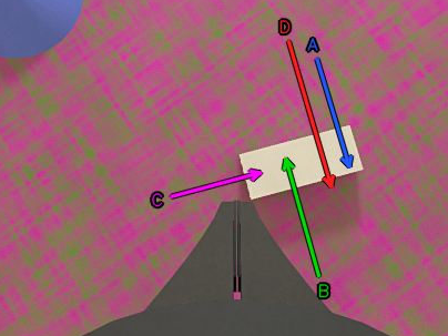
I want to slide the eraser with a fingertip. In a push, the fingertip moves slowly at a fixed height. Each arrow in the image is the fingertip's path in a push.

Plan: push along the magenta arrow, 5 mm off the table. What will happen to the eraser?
It slides along with almost no turn.
